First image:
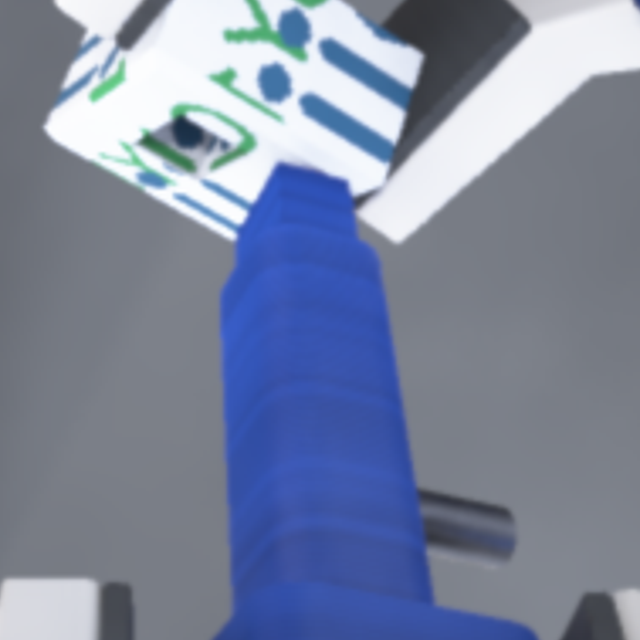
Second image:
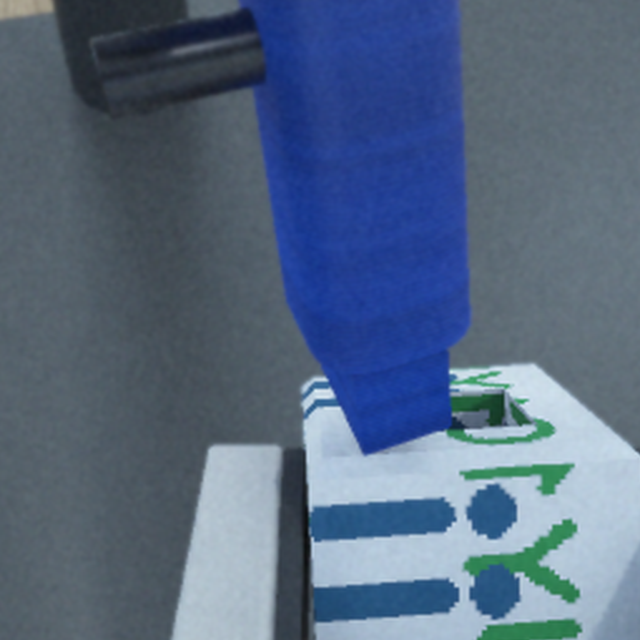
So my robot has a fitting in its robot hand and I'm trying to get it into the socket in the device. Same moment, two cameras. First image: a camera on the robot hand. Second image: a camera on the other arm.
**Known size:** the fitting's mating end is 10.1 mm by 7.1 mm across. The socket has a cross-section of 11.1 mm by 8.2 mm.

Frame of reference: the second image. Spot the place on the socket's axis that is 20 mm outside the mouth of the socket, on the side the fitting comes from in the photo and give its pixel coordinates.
(464, 181)
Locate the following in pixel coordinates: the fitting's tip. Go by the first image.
(290, 205)
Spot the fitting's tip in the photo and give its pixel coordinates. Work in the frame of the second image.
(383, 399)
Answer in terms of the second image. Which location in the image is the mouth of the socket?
(474, 408)
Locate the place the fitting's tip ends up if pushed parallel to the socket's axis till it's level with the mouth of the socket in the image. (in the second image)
(385, 441)
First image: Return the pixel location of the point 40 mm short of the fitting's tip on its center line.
(330, 609)
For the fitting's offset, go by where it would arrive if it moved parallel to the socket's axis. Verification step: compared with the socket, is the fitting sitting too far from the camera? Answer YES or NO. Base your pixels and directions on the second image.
NO
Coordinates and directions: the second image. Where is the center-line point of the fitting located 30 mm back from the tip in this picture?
(348, 46)
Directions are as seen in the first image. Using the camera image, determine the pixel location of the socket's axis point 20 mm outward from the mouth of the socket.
(117, 334)
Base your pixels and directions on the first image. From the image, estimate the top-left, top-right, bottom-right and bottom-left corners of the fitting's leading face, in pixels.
(277, 159), (346, 178), (302, 247), (237, 230)
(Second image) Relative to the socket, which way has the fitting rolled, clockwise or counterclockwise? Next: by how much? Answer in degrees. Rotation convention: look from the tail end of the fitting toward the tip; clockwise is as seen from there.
Counterclockwise, 13 degrees
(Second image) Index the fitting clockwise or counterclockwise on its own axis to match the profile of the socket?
Clockwise
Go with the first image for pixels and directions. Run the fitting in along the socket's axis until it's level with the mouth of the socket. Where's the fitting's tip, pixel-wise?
(301, 174)
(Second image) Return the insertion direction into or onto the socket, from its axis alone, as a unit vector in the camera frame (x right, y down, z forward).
[0.05, 1.00, 0.03]
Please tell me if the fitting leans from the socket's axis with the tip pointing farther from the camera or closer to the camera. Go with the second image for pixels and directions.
Farther
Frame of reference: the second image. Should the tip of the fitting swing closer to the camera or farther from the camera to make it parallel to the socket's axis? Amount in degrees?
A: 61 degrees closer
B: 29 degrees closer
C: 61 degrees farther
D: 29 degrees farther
B
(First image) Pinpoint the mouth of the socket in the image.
(189, 149)
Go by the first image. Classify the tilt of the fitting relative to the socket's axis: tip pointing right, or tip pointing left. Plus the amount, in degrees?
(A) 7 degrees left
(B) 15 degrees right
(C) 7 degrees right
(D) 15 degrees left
D
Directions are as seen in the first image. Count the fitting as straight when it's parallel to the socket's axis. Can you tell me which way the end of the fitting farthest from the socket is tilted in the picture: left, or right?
Right
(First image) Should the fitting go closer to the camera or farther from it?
Farther
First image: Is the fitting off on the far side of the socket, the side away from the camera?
No
